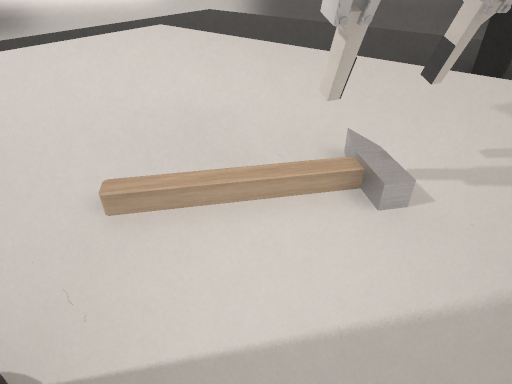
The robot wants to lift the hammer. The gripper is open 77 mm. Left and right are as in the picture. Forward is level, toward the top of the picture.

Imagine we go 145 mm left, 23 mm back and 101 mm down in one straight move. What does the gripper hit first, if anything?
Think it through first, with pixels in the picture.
Path of the gripper's tip: (382, 85) to (185, 220)
Height above the table: 79 mm to -22 mm
After 104 mm, a finger hits the hammer at (309, 164).
Answer: The hammer
